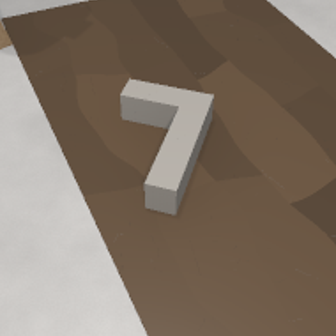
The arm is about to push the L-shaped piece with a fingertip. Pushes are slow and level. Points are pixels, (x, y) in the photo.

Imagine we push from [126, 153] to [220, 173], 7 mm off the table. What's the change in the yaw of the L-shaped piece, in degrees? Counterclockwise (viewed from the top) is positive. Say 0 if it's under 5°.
48
